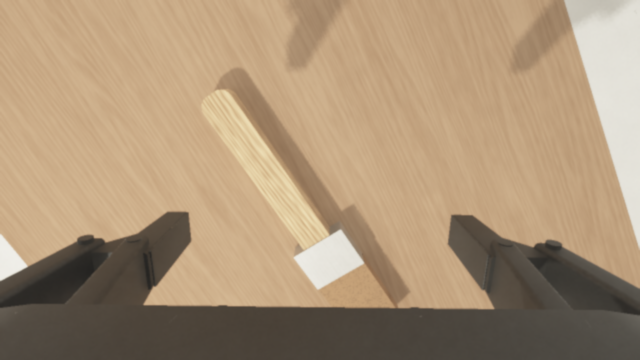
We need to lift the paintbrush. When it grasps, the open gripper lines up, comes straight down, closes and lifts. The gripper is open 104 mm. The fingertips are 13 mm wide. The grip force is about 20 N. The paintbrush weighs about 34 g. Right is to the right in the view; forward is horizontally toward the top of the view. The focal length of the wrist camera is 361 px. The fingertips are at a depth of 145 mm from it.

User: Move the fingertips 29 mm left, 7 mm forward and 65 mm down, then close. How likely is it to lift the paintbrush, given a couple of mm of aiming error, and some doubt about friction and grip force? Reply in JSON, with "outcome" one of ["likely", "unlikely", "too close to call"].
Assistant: {"outcome": "likely"}

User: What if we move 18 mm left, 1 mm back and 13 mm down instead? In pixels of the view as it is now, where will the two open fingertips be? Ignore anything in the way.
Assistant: (158, 216) and (396, 218)

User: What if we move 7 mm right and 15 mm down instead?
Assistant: (218, 212) and (454, 215)

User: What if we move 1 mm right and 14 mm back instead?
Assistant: (196, 258) and (448, 261)

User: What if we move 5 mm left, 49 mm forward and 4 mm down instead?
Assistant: (167, 102) and (444, 105)

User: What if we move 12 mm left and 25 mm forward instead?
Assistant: (152, 167) and (423, 170)

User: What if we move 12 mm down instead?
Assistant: (199, 215) and (439, 218)

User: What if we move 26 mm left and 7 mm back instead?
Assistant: (127, 243) and (382, 246)

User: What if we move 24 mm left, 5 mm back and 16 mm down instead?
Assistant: (150, 222) and (381, 225)
